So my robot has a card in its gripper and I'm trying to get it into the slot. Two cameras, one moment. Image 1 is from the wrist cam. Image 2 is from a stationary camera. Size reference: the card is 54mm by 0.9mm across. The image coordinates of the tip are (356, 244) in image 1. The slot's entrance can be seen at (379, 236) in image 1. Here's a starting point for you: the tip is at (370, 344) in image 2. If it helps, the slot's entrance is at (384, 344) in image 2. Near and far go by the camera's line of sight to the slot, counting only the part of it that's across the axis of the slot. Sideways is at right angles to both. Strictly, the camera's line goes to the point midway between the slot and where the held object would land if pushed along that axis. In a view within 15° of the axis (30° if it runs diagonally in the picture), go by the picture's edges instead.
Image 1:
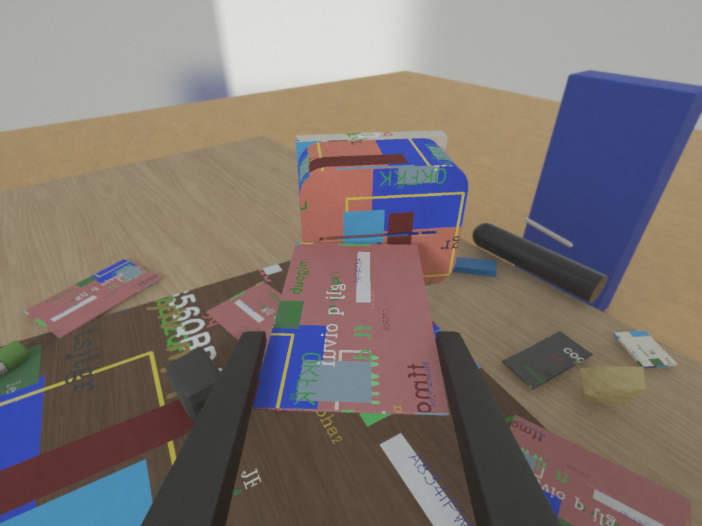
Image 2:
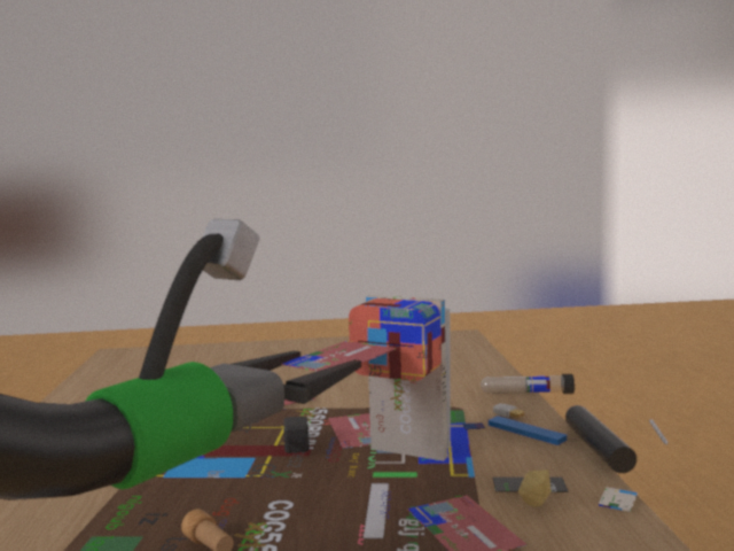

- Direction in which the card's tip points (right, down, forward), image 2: [0.58, -0.15, 0.80]
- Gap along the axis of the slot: 5 mm

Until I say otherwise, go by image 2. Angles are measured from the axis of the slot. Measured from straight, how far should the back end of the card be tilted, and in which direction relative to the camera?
7°, toward the camera

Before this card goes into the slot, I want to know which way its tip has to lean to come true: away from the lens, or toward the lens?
Away from the lens

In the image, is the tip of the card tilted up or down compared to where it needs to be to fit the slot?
down

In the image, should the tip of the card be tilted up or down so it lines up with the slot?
up
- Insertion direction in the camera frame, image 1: [-0.12, -0.57, 0.82]
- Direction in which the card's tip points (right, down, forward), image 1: [0.03, -0.57, 0.82]
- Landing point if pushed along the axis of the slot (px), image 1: (354, 238)

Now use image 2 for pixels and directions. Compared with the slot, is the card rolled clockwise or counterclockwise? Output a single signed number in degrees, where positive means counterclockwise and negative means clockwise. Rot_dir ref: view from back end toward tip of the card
0

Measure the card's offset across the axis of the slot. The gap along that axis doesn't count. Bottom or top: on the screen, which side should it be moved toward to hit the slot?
bottom

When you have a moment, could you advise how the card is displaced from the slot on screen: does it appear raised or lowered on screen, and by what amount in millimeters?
Raised, 6 mm
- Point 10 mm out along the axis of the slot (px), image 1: (383, 247)

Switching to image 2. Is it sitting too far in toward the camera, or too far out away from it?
Too far out away from it

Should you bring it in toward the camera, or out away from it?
In toward the camera
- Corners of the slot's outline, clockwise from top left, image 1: (322, 238), (435, 231), (435, 234), (322, 241)
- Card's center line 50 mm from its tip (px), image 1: (353, 321)
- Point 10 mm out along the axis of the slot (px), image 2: (379, 346)
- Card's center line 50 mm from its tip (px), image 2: (335, 358)
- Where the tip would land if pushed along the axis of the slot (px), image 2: (373, 343)
